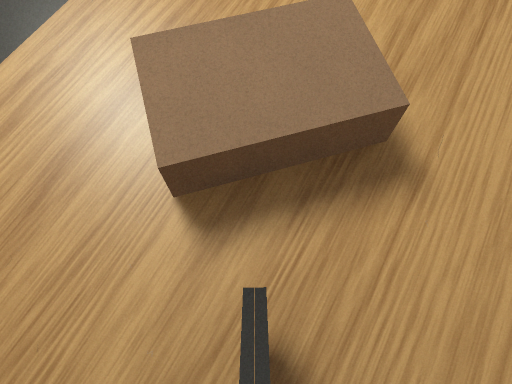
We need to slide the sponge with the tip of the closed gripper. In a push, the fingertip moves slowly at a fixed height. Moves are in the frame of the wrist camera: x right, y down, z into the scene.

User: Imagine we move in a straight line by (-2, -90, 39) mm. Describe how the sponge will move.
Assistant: It slides, and turns clockwise by about 20° (seen from above).
